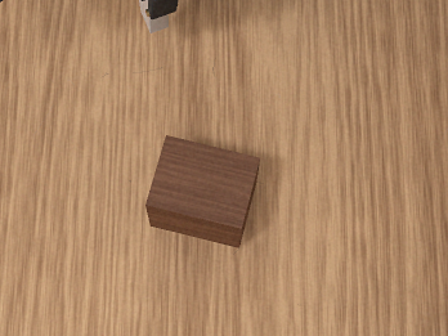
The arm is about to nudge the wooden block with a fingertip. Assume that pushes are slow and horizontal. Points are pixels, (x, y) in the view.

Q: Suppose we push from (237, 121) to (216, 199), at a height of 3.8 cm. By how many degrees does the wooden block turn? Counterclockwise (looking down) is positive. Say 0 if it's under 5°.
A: -45
